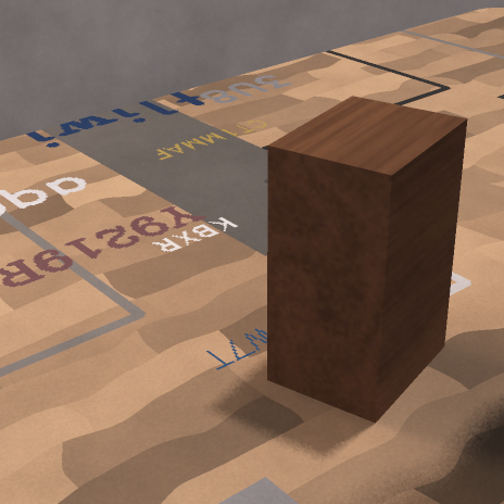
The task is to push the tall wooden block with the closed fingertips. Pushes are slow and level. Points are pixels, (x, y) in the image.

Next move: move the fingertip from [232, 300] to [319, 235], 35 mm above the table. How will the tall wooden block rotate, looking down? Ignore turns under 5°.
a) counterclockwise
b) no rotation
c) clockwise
c
